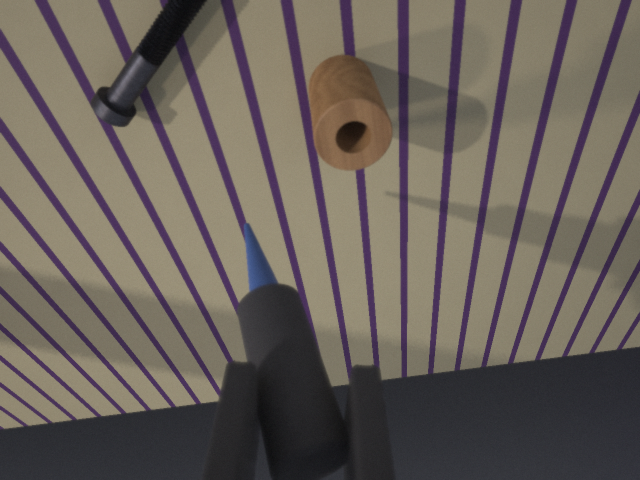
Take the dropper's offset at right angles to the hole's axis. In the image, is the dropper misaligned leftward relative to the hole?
Yes

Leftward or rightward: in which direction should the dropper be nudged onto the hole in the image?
Rightward

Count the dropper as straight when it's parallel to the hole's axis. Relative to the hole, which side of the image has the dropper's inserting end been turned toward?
Left

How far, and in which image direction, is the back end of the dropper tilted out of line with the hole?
13° to the right

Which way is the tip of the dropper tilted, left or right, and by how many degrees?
Left, 13 degrees

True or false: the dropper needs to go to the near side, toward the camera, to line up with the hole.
True

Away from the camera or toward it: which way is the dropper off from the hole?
away

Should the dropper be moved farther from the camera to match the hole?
No
